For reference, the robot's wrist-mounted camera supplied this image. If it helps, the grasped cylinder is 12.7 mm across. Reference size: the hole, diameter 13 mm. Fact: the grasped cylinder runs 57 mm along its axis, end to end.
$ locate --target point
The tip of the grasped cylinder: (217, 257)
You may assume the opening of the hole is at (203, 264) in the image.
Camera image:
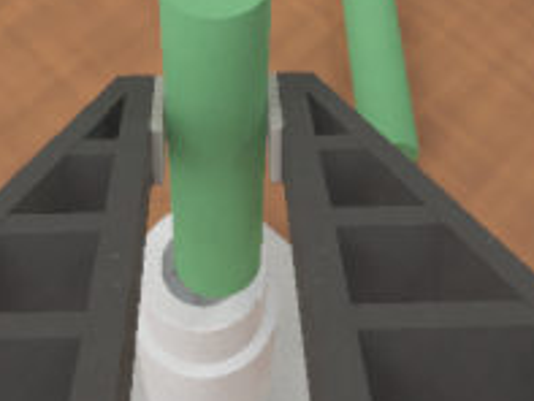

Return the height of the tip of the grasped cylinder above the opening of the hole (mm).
9 mm
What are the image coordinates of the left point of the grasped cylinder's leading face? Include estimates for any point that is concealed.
(174, 258)
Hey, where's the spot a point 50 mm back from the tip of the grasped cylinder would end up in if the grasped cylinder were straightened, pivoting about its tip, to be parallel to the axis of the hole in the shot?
(215, 75)
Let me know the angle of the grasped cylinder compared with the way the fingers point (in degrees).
64°
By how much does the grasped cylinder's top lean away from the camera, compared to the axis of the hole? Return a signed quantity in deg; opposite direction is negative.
9
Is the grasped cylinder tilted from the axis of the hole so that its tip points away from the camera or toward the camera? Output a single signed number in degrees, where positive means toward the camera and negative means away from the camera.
9
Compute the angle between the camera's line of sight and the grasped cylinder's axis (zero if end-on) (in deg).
31°
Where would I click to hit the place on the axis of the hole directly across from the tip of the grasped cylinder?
(202, 239)
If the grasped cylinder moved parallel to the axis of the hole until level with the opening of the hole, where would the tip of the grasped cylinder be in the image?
(218, 281)
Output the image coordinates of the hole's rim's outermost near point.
(204, 307)
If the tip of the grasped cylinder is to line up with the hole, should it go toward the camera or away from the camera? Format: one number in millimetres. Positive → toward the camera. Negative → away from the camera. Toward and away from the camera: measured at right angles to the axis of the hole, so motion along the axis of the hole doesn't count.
-3
